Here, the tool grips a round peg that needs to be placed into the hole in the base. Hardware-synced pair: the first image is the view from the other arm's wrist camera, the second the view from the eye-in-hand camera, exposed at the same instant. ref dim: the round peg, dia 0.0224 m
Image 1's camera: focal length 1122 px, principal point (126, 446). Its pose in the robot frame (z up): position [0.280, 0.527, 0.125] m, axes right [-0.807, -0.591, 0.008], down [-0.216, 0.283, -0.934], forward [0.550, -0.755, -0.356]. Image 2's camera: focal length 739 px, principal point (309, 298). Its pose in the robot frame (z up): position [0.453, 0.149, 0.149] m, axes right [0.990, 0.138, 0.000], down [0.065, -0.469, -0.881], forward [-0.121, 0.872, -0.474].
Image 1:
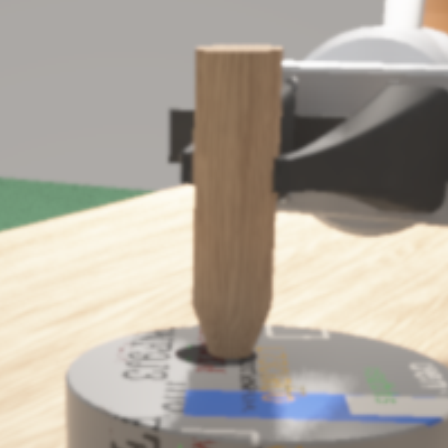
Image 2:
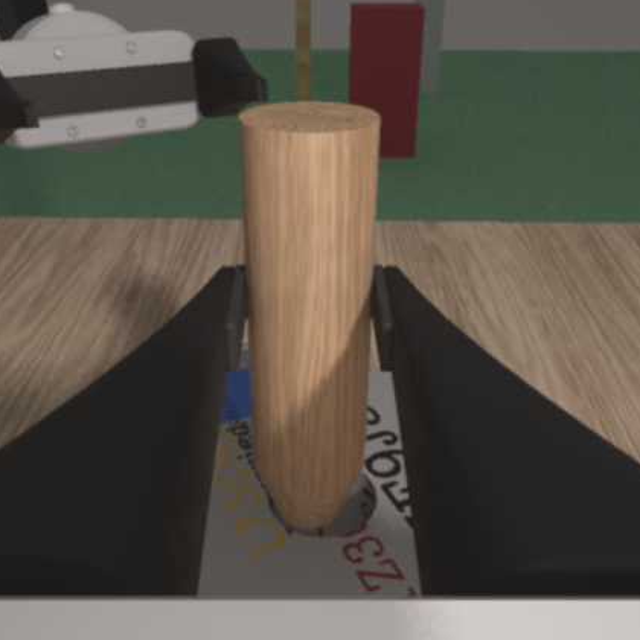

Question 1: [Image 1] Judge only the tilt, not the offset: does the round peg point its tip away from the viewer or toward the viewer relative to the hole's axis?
away
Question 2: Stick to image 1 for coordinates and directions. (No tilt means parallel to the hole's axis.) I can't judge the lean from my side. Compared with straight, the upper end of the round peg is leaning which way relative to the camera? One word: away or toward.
toward
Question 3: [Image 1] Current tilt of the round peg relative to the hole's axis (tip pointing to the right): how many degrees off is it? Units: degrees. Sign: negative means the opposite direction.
1
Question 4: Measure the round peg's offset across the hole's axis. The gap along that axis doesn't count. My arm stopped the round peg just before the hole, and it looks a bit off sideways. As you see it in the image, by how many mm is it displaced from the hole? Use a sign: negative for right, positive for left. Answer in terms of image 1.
-4.1 mm
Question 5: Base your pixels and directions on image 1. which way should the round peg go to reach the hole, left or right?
left
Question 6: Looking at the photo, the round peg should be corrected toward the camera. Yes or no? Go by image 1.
Yes
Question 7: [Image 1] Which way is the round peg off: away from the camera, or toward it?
away
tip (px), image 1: (230, 351)
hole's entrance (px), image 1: (216, 354)
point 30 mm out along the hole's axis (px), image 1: (219, 248)
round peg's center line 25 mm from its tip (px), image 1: (233, 264)
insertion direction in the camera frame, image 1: [-0.01, 0.93, 0.36]
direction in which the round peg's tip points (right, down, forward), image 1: [0.01, 0.92, 0.38]
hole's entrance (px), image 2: (322, 496)
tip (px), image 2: (309, 508)
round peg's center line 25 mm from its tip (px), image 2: (309, 408)
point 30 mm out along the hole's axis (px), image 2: (323, 378)
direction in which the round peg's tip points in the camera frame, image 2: [0.00, 0.90, 0.45]
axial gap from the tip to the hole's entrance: 0.03 cm
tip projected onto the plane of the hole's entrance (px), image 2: (309, 509)
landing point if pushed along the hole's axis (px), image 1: (230, 352)
